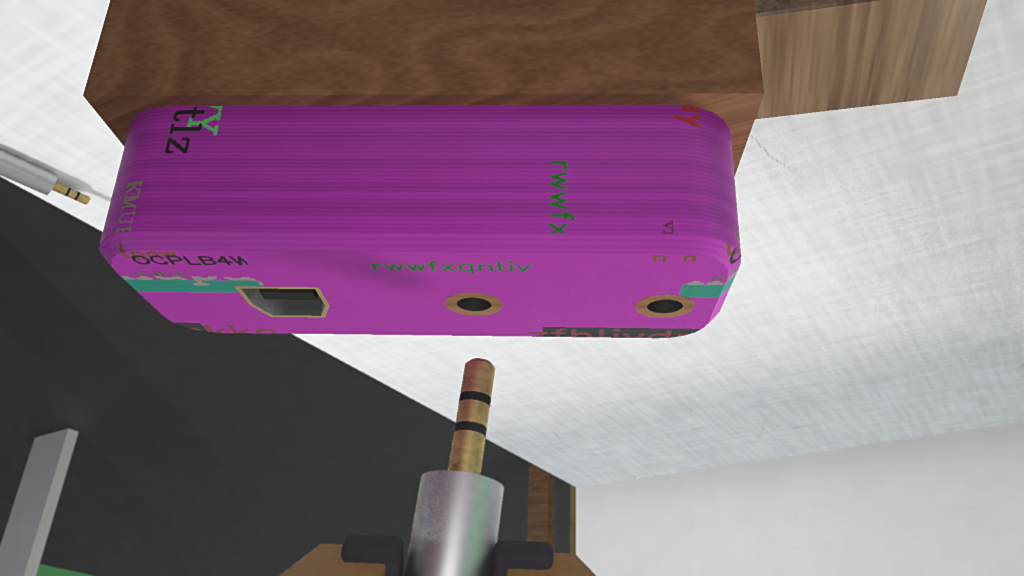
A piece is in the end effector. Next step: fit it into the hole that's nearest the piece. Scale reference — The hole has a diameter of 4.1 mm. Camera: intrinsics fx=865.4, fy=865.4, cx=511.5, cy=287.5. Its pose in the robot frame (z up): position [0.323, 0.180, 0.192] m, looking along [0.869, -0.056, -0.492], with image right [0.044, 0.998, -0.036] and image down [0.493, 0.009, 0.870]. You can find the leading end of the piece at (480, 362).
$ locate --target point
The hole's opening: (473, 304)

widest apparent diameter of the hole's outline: 35 px
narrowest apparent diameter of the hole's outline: 14 px
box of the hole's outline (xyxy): [456, 297, 491, 310]
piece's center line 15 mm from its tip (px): (461, 492)
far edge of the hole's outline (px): (473, 310)
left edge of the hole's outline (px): (456, 303)
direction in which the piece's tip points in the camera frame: [0.12, -0.87, 0.47]
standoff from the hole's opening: 7.2 mm
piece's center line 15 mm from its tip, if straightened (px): (474, 495)
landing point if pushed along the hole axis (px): (483, 304)
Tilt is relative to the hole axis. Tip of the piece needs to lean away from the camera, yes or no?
No
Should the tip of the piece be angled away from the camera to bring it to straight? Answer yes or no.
no
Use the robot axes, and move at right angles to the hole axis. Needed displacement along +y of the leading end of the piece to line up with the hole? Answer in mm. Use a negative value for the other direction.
-1.1
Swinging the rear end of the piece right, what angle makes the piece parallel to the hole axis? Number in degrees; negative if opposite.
5
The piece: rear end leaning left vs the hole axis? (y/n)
yes
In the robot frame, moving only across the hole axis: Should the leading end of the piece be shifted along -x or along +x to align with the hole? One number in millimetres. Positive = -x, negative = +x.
0.0
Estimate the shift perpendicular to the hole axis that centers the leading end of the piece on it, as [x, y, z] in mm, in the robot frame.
[0.0, -1.1, 0.0]
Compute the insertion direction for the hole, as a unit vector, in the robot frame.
[-0.09, 0.00, -1.00]
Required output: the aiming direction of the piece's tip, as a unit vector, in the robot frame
[-0.02, 0.09, -1.00]
